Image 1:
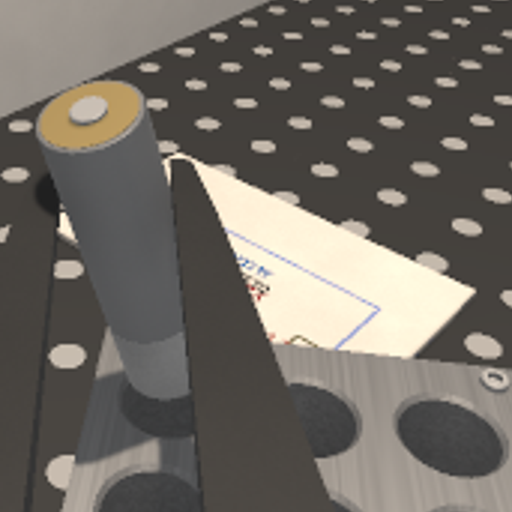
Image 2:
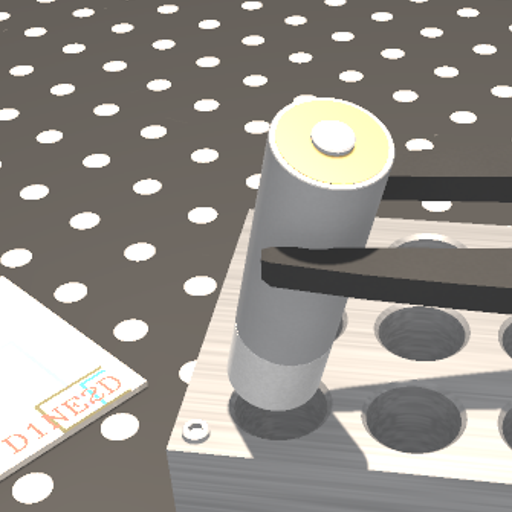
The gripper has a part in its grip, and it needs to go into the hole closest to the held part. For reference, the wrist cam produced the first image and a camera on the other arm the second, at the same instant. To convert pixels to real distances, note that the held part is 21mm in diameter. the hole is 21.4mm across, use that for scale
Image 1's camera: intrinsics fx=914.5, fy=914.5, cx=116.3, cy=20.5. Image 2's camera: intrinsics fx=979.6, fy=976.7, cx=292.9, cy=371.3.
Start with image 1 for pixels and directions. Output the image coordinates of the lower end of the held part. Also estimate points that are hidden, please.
(171, 358)
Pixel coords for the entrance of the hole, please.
(169, 397)
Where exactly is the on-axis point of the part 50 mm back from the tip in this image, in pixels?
(116, 193)
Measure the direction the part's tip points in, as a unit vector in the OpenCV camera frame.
[0.24, 0.83, 0.51]
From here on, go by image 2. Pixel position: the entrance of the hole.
(280, 403)
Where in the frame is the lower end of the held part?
(274, 370)
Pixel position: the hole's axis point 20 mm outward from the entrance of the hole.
(277, 336)
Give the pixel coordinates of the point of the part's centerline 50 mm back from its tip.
(311, 222)
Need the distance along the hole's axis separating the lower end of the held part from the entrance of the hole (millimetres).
10 mm
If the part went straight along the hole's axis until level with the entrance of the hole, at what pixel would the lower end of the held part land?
(275, 403)
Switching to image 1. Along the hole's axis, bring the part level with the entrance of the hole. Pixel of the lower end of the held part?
(169, 393)
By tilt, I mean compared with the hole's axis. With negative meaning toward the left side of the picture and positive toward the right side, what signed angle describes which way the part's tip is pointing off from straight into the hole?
+14°
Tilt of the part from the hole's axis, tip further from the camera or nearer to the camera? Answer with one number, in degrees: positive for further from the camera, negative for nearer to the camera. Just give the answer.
12
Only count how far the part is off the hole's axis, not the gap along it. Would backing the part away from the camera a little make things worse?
Yes
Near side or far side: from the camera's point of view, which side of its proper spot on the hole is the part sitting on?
Far side
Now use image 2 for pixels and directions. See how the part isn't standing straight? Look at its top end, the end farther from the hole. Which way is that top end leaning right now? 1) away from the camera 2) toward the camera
2
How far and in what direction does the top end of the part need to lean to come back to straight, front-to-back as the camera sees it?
16° away from the camera
